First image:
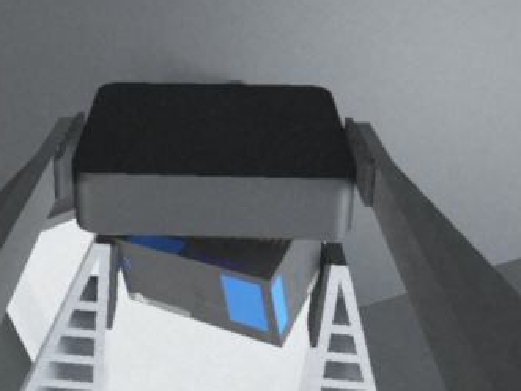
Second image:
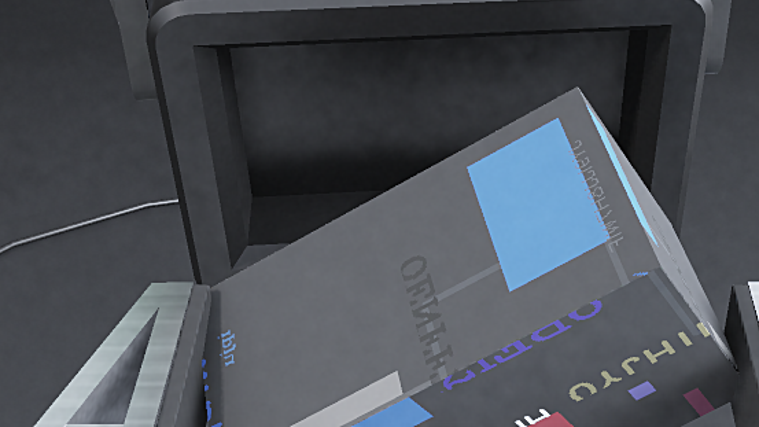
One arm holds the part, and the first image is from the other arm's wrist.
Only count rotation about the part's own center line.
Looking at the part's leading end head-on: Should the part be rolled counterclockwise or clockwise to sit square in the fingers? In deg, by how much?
counterclockwise, 26.9°
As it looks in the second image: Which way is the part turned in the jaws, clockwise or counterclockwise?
counterclockwise
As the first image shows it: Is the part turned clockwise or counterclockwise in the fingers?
clockwise
